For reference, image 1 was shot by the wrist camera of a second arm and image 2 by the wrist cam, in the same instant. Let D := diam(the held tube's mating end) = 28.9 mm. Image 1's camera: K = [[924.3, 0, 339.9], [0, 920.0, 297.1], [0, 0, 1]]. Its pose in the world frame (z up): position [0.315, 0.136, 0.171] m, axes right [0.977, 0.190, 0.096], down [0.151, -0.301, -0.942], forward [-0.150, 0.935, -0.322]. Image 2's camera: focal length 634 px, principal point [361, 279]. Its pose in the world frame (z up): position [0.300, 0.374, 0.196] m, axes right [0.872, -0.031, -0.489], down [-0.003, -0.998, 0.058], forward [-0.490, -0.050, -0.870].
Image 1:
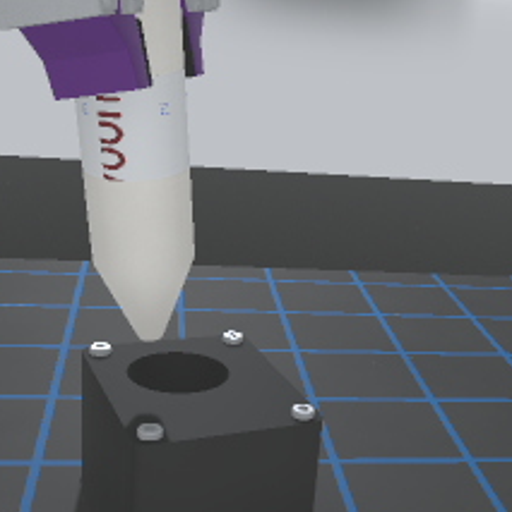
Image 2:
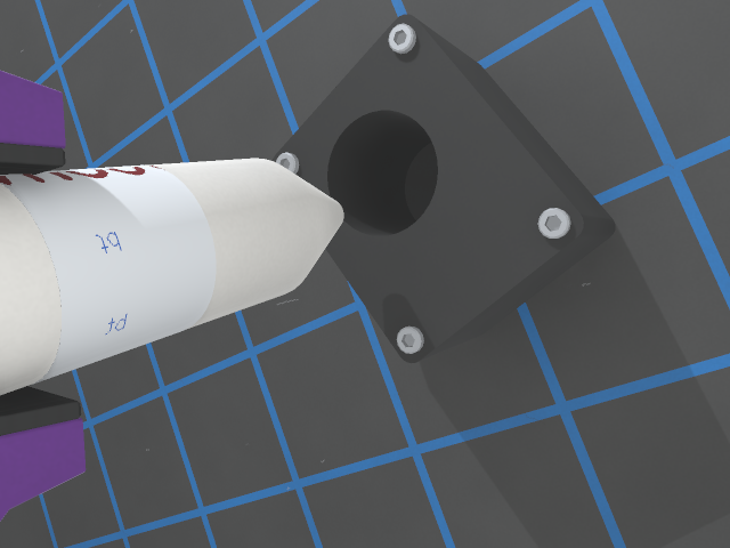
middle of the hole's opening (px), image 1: [178, 371]
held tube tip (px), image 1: [150, 335]
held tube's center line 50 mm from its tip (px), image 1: [137, 177]
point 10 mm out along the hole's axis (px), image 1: [179, 342]
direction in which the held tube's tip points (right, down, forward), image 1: [-0.02, 0.90, 0.45]
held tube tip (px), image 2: [331, 214]
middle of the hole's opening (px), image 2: [380, 173]
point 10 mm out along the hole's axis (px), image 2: [360, 170]
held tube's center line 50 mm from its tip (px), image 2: [171, 247]
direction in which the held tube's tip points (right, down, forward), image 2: [0.52, -0.20, 0.83]
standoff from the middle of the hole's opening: 15.5 mm
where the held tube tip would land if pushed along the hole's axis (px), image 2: [362, 216]
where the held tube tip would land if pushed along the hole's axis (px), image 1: [149, 381]
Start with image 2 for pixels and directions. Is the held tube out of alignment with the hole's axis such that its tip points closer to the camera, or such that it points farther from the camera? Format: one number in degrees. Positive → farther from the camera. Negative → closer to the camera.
-1.4
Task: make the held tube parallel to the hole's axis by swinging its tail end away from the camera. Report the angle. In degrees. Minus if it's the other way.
-1.4
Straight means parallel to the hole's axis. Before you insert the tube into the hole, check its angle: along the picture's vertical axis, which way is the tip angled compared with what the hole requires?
Up
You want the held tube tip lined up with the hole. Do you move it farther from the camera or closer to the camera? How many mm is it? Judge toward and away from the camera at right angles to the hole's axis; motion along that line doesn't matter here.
closer, 3.6 mm
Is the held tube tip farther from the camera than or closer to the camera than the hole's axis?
farther
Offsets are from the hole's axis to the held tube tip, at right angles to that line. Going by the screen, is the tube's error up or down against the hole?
The error is down on the screen.
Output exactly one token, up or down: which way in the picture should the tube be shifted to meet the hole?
up
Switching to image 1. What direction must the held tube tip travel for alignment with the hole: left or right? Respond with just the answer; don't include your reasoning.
right
